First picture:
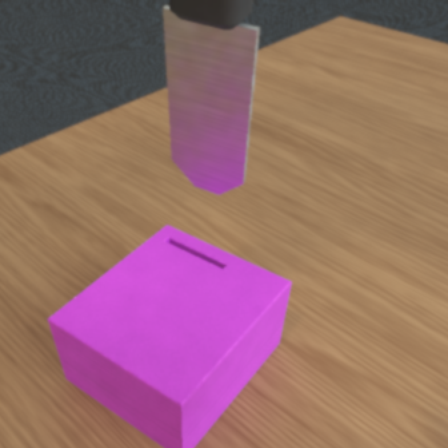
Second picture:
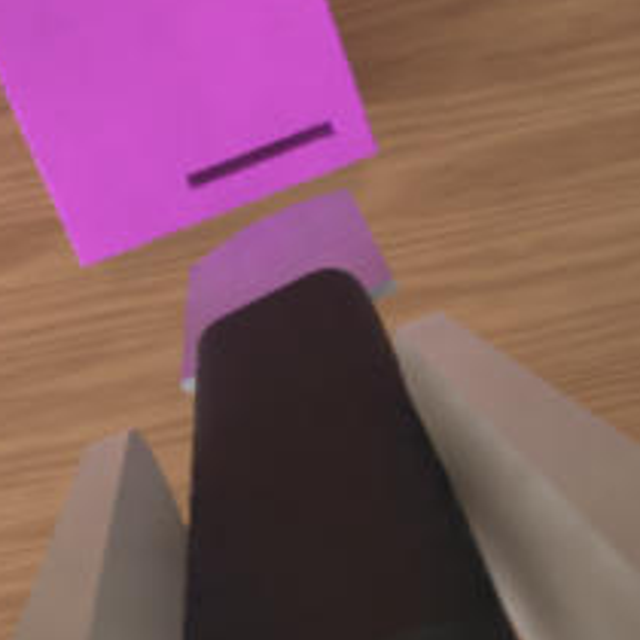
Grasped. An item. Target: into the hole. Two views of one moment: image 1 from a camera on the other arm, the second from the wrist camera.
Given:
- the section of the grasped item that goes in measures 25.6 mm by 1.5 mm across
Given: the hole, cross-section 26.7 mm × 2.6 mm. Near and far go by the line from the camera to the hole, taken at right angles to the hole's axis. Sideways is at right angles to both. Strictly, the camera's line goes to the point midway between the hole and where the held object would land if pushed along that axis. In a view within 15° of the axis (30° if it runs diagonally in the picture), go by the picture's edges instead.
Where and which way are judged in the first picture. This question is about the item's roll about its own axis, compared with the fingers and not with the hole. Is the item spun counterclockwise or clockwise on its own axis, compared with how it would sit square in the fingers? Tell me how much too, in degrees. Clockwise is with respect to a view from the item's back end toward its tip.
7° counterclockwise

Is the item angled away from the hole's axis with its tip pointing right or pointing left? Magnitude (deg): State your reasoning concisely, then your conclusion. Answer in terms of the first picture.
Tip at (207, 189)
50 mm back along its center line: (209, 31)
If it were straight, that would be at (211, 18)
The difference has a component of 2.2 px left
At about 4.0 px/mm, that's 2.2 / 4.0 = 0.6 mm
Its back end leans asin(0.6 / 50) = 1° that way, so its tip points right
=> 1° right

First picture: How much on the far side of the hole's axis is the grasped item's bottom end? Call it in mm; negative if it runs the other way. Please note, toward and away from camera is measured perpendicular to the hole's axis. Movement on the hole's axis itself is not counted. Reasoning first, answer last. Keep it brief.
The first picture: tip at (207, 189), hole at (195, 252)
The second picture: tip at (267, 219), hole at (262, 154)
Let g be the gap along the axis, d the offset away from the first picture's camera, and s the offset to the right in the first picture
s ≈ 3.8 mm
In the first picture it looks 20.3 mm out along the axis: 0.77 g + 0.64 d - 0.01 s = 20.3
In the second picture it looks 9.0 mm out along the axis: 0.31 g + 0.85 d + 0.43 s = 9.0
Solving: g = 27.6 mm, d = -1.4 mm
=> -1.4

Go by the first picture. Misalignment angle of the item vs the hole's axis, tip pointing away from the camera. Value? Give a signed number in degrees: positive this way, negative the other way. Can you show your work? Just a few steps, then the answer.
Tip at (207, 189)
50 mm back along its center line: (209, 31)
If it were straight, that would be at (211, 18)
The difference has a component of 9.8 px towards the camera
At about 1.34 px/mm, that's 9.8 / 1.34 = 7.3 mm
Its back end leans asin(7.3 / 50) = 8° that way, so its tip points away from the camera
=> 8

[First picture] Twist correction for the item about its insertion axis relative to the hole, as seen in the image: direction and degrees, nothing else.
clockwise 7°

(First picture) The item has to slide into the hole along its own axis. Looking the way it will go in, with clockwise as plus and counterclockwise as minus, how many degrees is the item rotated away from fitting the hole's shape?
-7°

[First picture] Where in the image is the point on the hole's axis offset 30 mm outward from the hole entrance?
(195, 180)

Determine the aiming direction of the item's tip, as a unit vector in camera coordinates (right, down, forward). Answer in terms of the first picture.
[0.04, 0.56, 0.83]

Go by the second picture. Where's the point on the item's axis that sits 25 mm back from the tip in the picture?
(275, 265)

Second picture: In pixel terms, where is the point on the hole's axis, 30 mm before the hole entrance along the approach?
(292, 209)

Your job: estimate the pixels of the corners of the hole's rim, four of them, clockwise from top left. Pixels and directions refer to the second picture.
(187, 176), (332, 119), (336, 133), (192, 189)

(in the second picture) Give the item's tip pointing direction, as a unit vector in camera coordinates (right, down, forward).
[0.05, -0.20, 0.98]

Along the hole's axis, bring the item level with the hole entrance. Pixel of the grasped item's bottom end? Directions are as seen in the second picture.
(243, 168)

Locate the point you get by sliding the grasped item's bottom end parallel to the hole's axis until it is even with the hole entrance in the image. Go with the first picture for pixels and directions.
(205, 254)

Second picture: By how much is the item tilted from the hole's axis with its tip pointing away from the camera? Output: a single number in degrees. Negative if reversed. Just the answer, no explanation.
8
